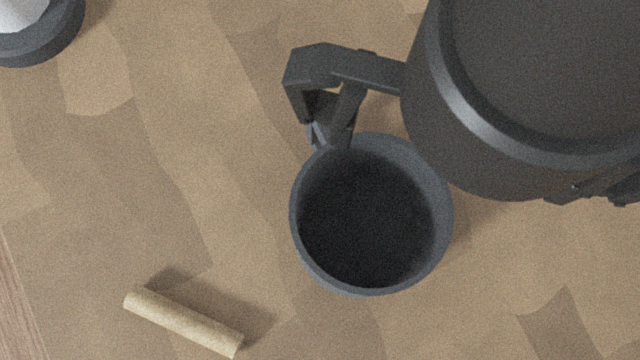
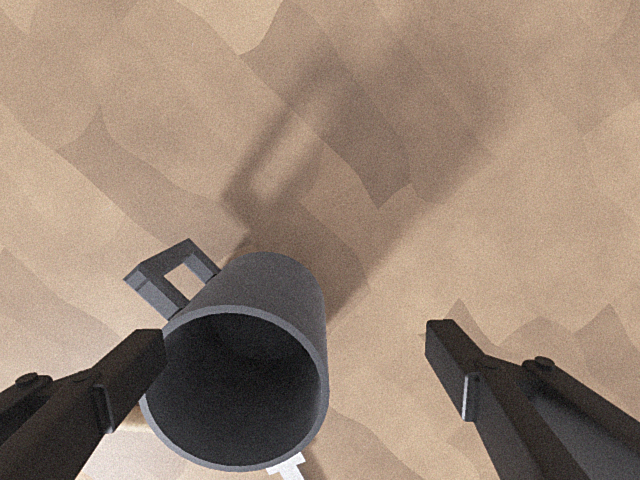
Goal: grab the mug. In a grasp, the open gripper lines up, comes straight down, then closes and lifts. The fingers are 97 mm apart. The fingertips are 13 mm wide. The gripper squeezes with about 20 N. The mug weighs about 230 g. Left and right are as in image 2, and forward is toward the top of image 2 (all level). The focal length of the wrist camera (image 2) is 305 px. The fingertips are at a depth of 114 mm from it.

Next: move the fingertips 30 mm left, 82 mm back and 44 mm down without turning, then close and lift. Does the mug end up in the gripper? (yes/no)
no

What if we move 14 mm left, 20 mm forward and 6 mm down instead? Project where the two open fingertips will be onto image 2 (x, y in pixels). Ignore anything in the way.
(130, 291) and (386, 283)

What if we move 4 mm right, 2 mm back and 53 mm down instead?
(219, 296) and (397, 291)

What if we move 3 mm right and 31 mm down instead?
(204, 310) and (409, 304)

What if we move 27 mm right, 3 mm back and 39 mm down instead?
(257, 309) and (450, 303)

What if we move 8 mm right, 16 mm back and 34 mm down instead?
(218, 336) and (414, 330)

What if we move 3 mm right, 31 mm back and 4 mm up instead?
(177, 427) and (431, 418)
